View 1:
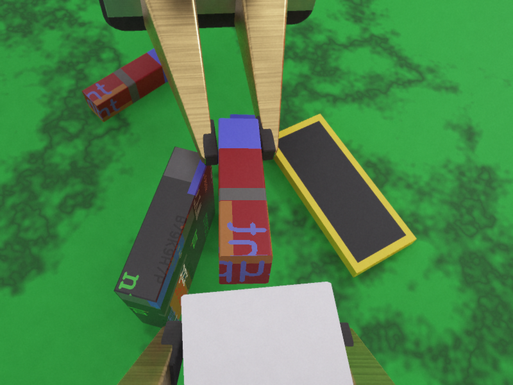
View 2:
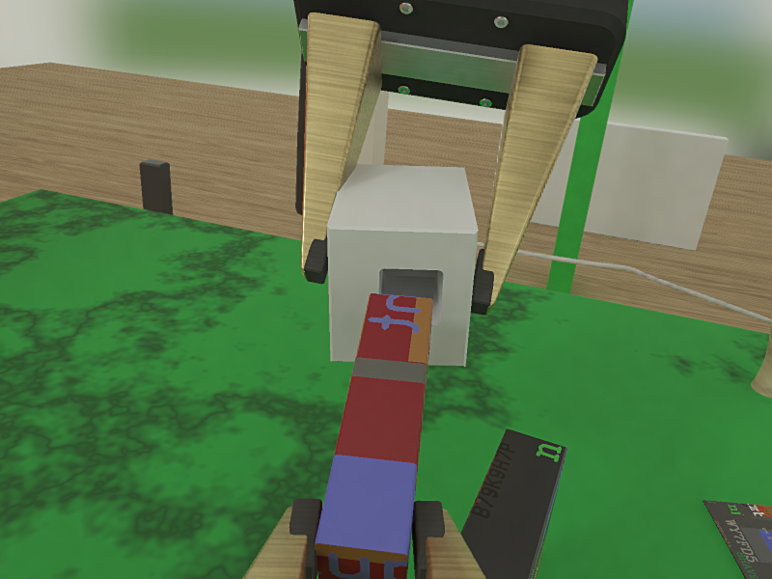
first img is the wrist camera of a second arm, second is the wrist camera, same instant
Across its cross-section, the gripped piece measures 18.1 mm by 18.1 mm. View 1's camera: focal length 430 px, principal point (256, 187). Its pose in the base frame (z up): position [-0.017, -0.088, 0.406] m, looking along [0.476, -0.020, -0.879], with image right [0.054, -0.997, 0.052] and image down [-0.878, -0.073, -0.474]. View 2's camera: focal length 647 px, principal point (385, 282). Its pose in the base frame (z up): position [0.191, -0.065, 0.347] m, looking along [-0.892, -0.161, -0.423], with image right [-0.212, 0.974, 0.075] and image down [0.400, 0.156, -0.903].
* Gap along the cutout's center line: 14 mm
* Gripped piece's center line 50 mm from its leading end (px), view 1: (239, 170)
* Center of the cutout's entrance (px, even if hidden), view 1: (241, 309)
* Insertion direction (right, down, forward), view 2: [0.04, -0.46, 0.88]
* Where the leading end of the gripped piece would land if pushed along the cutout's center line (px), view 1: (249, 308)
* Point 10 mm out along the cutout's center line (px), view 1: (238, 281)
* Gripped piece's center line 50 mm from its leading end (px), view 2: (377, 467)

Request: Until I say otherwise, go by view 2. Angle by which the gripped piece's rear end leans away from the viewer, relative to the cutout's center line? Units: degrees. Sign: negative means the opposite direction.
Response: 12

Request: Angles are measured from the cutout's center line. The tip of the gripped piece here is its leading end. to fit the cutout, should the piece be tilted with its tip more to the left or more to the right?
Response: left
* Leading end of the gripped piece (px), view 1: (245, 270)

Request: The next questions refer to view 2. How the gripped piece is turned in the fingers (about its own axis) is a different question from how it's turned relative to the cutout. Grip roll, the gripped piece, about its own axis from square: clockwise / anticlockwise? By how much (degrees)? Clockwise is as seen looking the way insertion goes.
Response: Anticlockwise, 1°
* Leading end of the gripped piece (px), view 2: (400, 319)
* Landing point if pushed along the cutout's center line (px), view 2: (401, 296)
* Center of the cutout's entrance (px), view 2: (410, 297)
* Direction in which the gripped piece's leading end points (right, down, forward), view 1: [0.06, 0.73, -0.68]

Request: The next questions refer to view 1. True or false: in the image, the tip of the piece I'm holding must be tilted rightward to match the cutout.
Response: True

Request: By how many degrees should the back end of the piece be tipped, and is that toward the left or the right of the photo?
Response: 3°, toward the left.
